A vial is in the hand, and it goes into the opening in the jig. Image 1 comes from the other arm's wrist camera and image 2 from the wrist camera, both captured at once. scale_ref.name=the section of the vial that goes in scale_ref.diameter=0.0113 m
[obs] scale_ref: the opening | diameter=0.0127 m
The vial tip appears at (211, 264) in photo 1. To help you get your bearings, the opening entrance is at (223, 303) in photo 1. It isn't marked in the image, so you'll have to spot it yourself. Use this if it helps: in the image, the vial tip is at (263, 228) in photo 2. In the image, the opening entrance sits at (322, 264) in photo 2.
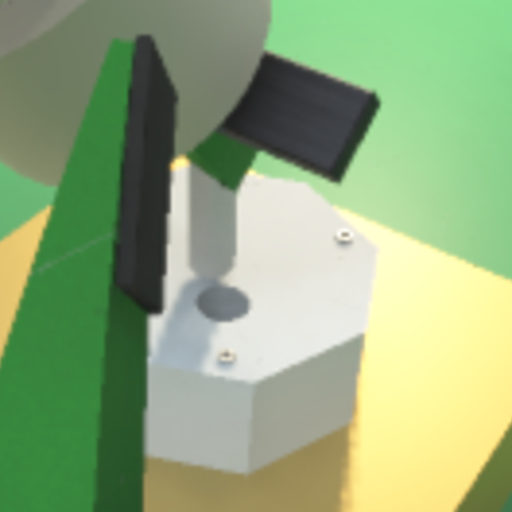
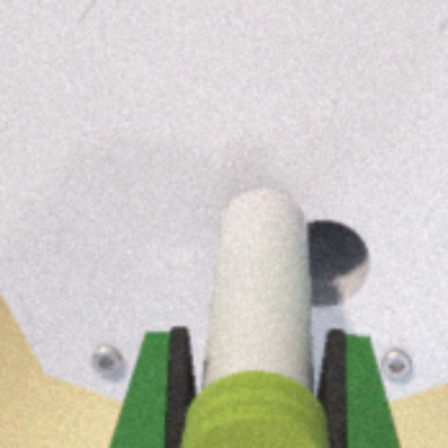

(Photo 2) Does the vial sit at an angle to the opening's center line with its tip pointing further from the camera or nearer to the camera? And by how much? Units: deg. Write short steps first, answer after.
Tip at (263, 228)
30 mm back along its center line: (259, 345)
If it were straight, that would be at (262, 336)
The difference has a component of 8.9 px further from the camera
At about 8.42 px/mm, that's 8.9 / 8.42 = 1.1 mm
Its tail end leans asin(1.1 / 30) = 2° that way, so its tip points nearer to the camera
Answer: 2° nearer

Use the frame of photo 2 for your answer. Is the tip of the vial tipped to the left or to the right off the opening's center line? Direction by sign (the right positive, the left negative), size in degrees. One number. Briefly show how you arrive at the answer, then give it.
Tip at (263, 228)
30 mm back along its center line: (259, 345)
If it were straight, that would be at (262, 336)
The difference has a component of 3.6 px to the left
At about 9.44 px/mm, that's 3.6 / 9.44 = 0.4 mm
Its tail end leans asin(0.4 / 30) = 1° that way, so its tip points to the right
Answer: 1

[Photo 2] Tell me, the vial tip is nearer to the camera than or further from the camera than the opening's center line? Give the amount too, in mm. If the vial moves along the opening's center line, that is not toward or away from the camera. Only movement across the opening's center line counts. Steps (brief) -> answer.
Photo 2: tip at (263, 228), opening at (322, 264)
Photo 1: tip at (211, 264), opening at (223, 303)
Let g be the gap along the axis, d the offset away from photo 2's camera, and s the offset to the right in photo 2
s ≈ -7.5 mm
In photo 2 it looks -5.4 mm out along the axis: 0.41 g + 0.91 d + 0.05 s = -5.4
In photo 1 it looks 9.0 mm out along the axis: 0.74 g - 0.59 d - 0.31 s = 9.0
Solving: g = 3.4 mm, d = -7.1 mm
Answer: 7.1 mm nearer
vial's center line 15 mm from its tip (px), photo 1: (212, 215)
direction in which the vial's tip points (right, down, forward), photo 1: [-0.10, 0.84, 0.53]
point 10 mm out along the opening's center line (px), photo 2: (325, 296)
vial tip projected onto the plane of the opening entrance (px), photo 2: (263, 218)
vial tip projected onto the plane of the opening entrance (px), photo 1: (210, 275)

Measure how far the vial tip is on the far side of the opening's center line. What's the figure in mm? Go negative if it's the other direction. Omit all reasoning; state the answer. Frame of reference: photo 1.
9.7

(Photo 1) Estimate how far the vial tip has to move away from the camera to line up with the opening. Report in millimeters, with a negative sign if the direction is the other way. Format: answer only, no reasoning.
-9.7
